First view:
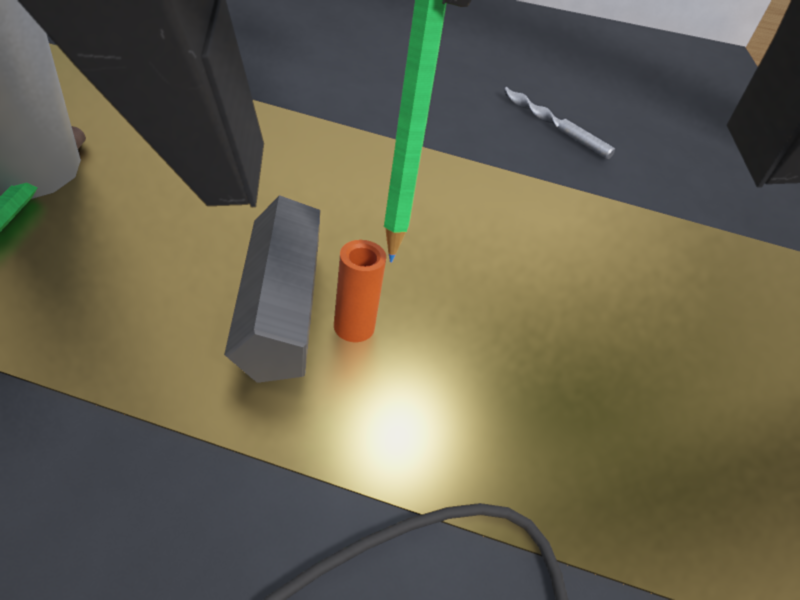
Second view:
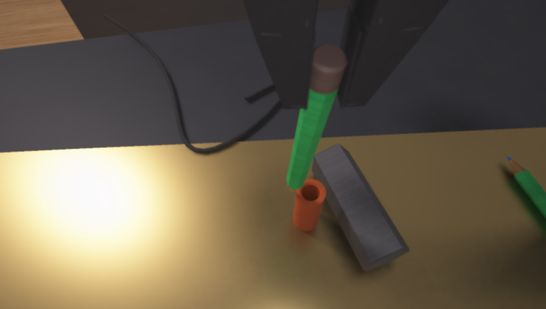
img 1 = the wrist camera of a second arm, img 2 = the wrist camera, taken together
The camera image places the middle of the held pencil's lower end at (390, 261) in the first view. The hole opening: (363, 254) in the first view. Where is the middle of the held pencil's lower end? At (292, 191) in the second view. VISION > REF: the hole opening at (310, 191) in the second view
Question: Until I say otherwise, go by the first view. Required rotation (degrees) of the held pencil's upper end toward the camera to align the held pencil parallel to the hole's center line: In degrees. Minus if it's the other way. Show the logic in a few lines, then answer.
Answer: If it were straight, the held pencil would be seen about 48° from end-on
It's seen about 57° from end-on
Its upper end leans 57 - 48 = 9° away from the camera, so its leading end points toward the camera
Final answer: 9
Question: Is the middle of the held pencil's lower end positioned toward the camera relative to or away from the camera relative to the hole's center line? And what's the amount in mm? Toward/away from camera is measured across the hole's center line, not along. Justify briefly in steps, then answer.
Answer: The first view: leading end at (390, 261), hole at (363, 254)
The second view: leading end at (292, 191), hole at (310, 191)
Let g be the gap along the axis, d the offset away from the first view's camera, and s the offset to the right in the first view
s ≈ 11.7 mm
In the first view it looks -1.3 mm out along the axis: 0.75 g + 0.66 d - 0.02 s = -1.3
In the second view it looks -2.0 mm out along the axis: 0.47 g - 0.78 d - 0.41 s = -2.0
Solving: g = 1.1 mm, d = -2.9 mm
Final answer: toward, 2.9 mm
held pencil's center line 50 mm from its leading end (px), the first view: (408, 147)
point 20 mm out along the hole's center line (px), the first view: (368, 217)
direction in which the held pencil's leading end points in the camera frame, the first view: [-0.14, 0.79, 0.59]
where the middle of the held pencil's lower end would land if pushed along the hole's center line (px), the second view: (292, 192)
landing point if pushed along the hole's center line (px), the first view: (390, 263)
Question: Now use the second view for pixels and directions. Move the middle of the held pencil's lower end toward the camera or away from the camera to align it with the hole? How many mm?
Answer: away, 2.2 mm
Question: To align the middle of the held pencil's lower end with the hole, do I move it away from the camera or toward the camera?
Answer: away
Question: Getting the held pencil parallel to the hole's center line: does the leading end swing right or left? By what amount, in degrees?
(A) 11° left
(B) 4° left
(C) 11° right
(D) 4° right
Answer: D
